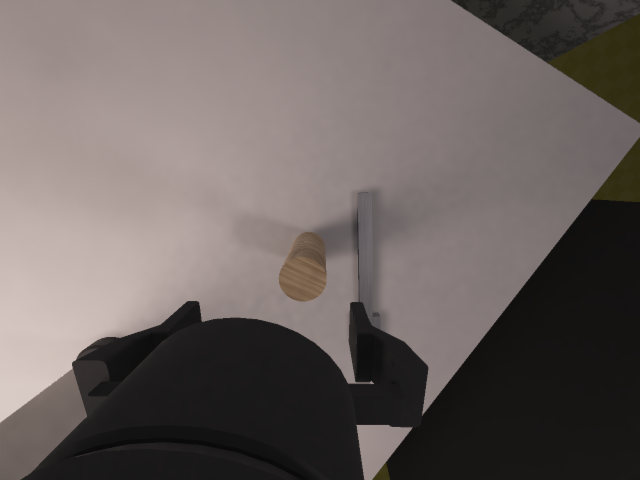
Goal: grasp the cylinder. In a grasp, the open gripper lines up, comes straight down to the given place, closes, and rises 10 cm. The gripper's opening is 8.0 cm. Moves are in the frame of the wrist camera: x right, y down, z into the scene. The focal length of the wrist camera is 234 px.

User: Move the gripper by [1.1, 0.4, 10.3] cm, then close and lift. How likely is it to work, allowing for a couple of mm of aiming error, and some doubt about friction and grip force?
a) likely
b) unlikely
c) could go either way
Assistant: c
